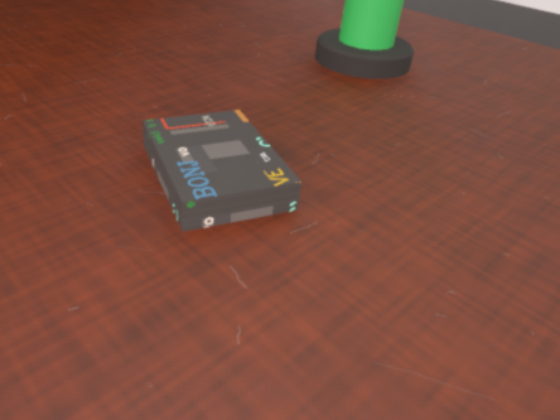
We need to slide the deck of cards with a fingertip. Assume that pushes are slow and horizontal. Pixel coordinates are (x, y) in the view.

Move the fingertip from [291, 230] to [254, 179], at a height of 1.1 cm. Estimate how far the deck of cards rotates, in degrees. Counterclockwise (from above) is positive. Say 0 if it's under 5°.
6
